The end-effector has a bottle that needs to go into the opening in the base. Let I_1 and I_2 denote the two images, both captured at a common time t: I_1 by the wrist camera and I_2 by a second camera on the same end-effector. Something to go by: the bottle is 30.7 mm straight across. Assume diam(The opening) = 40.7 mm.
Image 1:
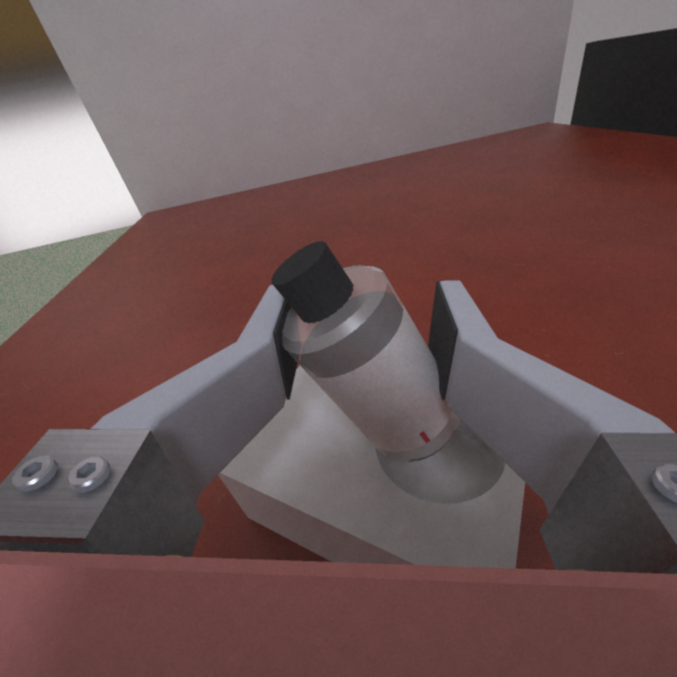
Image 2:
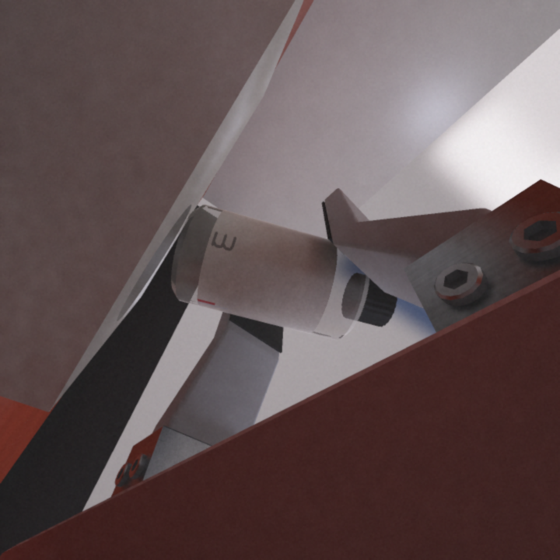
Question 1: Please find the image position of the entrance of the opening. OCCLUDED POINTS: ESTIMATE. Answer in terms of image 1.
(437, 442)
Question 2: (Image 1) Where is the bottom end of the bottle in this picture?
(415, 420)
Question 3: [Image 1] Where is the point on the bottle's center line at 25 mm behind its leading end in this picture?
(380, 373)
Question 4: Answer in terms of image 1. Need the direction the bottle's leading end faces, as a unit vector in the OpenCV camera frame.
[0.52, 0.67, 0.52]
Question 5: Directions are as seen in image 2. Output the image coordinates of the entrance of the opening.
(156, 261)
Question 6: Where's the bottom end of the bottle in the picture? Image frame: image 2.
(188, 251)
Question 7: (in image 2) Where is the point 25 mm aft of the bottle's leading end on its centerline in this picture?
(265, 272)
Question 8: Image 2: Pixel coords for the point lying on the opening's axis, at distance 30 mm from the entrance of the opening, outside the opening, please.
(240, 307)
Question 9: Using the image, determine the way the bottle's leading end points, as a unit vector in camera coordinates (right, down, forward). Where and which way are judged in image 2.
[-0.96, -0.26, -0.08]
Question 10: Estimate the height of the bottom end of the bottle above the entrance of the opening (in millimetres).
6.3 mm
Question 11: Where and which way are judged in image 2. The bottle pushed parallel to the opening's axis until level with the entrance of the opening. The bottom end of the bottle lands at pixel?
(169, 240)
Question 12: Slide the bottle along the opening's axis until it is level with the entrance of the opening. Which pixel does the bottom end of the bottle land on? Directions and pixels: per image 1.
(416, 432)
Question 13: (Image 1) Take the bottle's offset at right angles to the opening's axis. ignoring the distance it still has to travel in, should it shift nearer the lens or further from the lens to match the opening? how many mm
nearer the lens, 3.4 mm
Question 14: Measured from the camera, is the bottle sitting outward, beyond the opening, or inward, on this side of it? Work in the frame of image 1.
Outward
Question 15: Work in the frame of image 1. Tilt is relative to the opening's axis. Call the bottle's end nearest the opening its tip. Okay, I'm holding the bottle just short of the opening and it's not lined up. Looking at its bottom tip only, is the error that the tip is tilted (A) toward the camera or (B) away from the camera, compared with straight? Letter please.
B
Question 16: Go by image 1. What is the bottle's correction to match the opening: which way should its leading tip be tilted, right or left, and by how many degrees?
Left, 21 degrees
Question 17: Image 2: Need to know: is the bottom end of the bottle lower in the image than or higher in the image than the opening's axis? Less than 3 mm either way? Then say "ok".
higher
